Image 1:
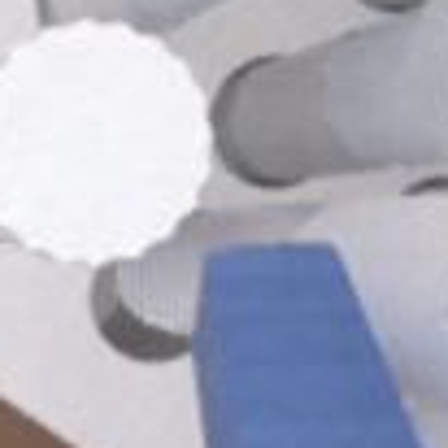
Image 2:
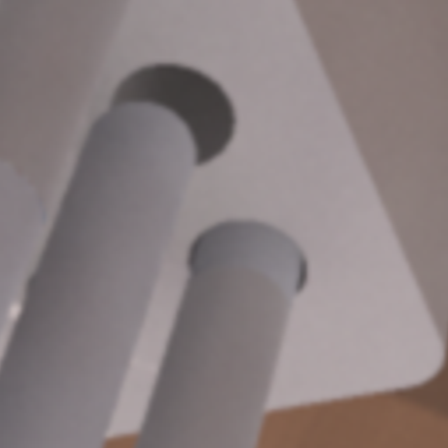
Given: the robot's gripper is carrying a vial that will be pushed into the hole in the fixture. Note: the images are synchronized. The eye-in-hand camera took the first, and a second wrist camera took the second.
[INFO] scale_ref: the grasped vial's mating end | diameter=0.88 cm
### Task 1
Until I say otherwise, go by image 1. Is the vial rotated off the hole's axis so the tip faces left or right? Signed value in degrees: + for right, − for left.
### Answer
0

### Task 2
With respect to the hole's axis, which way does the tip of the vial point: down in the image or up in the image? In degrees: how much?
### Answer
0°

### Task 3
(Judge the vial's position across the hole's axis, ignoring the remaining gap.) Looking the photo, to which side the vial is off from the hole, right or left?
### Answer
Right

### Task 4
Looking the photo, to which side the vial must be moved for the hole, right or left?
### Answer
Left

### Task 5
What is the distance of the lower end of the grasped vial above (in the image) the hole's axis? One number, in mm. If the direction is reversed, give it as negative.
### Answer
2
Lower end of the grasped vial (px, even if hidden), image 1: (171, 269)
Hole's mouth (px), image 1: (154, 297)
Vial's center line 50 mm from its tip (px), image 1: (370, 290)
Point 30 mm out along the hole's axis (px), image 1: (246, 315)
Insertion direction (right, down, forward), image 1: [-0.05, -0.09, 0.99]
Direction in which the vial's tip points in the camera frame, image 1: [-0.05, -0.09, 0.99]
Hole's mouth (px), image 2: (171, 117)
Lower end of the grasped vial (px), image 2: (143, 143)
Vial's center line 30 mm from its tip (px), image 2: (47, 412)
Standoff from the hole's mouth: 2 mm
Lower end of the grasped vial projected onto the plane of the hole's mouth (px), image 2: (148, 128)
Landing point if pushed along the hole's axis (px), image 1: (166, 269)

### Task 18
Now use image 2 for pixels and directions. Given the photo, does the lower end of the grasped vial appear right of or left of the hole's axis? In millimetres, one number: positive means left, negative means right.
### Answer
1

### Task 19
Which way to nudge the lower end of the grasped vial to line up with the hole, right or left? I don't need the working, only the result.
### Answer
Right
